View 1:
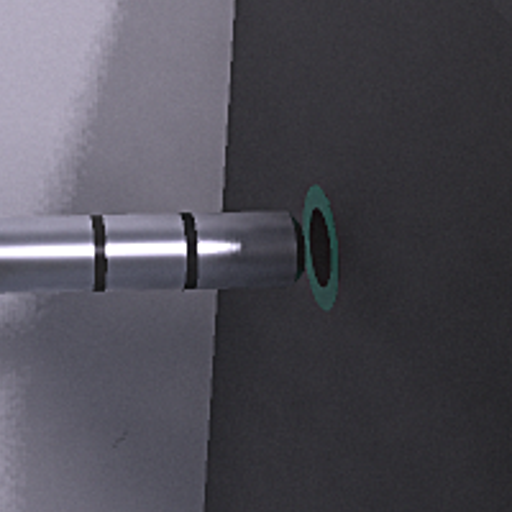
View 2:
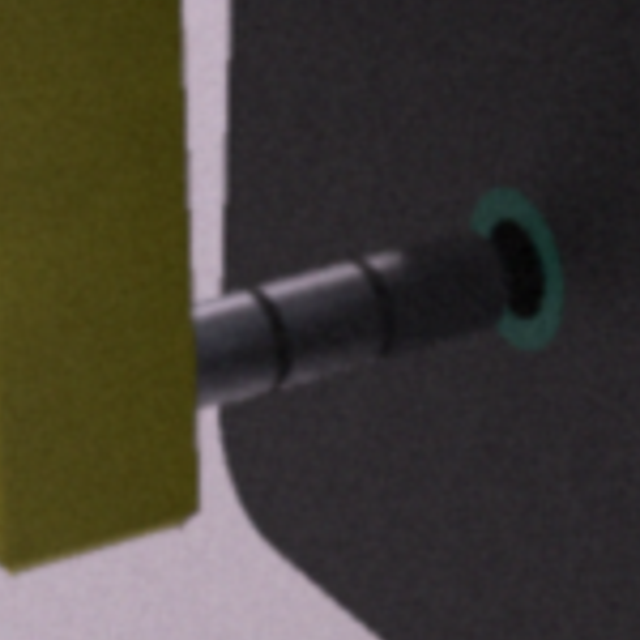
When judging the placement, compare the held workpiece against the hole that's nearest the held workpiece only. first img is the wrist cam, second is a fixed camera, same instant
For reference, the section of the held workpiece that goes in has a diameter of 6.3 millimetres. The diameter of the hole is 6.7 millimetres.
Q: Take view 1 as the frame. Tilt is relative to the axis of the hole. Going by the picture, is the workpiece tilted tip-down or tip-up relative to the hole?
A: tip-down
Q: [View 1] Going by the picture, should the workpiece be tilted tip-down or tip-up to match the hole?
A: tip-up
